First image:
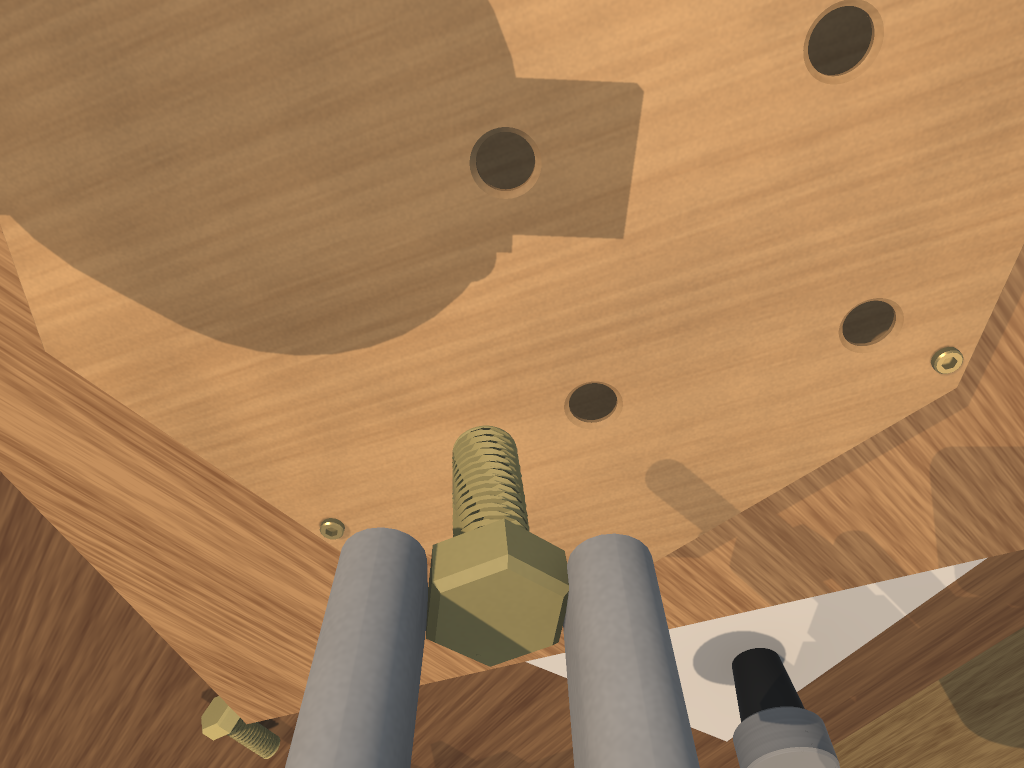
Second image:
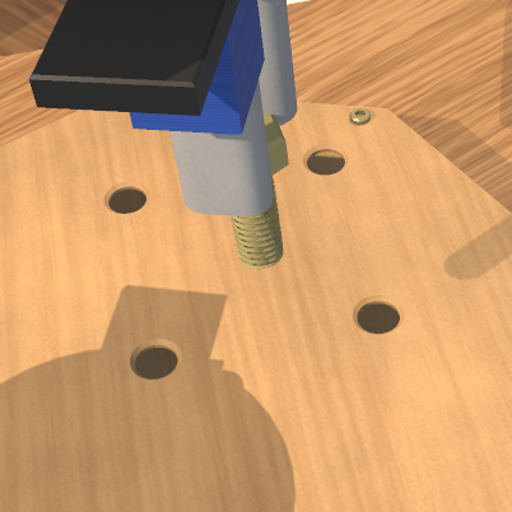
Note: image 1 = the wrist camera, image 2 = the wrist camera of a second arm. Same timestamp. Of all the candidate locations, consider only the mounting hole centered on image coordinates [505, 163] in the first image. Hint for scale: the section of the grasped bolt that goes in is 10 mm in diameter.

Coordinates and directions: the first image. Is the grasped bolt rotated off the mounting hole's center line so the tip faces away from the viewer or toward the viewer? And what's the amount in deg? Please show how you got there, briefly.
Tip at [484, 451]
30 mm back along its center line: [497, 604]
If it were straight, that would be at [477, 615]
The difference has a component of 9.9 px toward the viewer
At about 5.73 px/mm, that's 9.9 / 5.73 = 1.7 mm
Its tail end leans asin(1.7 / 30) = 3° that way, so its tip points away from the viewer
Final answer: away, 3 degrees
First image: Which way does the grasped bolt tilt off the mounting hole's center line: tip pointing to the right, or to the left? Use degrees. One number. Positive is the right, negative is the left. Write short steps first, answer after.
Tip at [484, 451]
30 mm back along its center line: [497, 604]
If it were straight, that would be at [477, 615]
The difference has a component of 19.0 px to the right
At about 8.68 px/mm, that's 19.0 / 8.68 = 2.2 mm
Its tail end leans asin(2.2 / 30) = 4° that way, so its tip points to the left
Final answer: -4
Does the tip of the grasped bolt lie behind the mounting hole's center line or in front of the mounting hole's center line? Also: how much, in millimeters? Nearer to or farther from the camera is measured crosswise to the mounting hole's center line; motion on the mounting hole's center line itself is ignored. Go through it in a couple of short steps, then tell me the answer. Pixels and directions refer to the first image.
The first image: tip at [484, 451], mounting hole at [505, 163]
The second image: tip at [261, 254], mounting hole at [155, 358]
Let g be the gap along the axis, d the offset away from the first image's camera, and s the offset to the right in the first image
s ≈ -2.0 mm
In the first image it looks 41.2 mm out along the axis: 0.3 g + 0.96 d + 0.02 s = 41.2
In the second image it looks 16.7 mm out along the axis: 0.64 g - 0.31 d + 0.71 s = 16.7
Solving: g = 42.7 mm, d = 29.6 mm
Final answer: behind, 29.6 mm
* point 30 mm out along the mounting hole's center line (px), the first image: [505, 229]
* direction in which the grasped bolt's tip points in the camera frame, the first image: [-0.08, -0.51, 0.86]
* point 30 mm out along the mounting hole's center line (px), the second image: [137, 276]
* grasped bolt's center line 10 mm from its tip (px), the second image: [255, 219]
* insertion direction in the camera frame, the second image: [0.08, 0.67, 0.74]
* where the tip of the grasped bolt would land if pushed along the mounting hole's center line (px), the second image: [275, 378]
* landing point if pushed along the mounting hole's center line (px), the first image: [490, 314]
